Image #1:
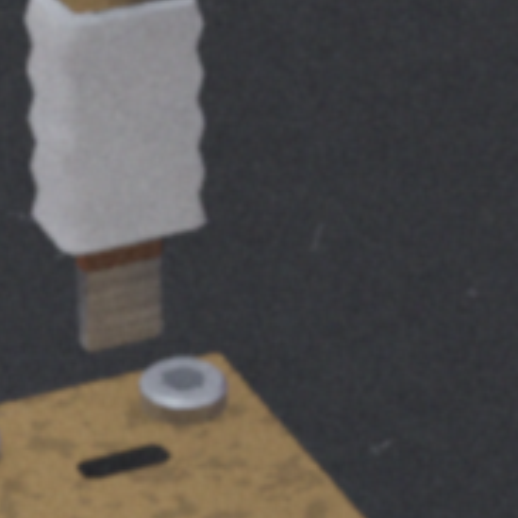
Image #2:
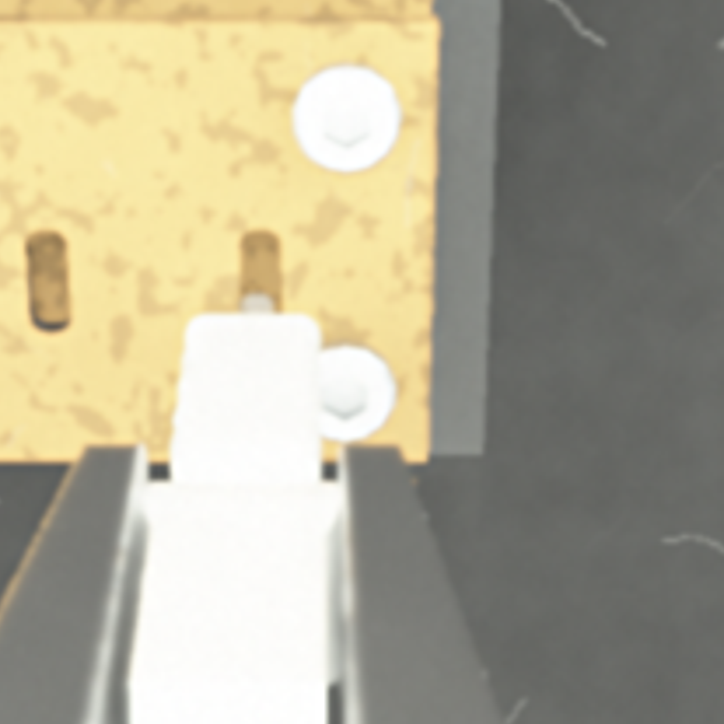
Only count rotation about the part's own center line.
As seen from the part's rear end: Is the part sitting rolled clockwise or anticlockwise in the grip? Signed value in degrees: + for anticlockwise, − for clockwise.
0
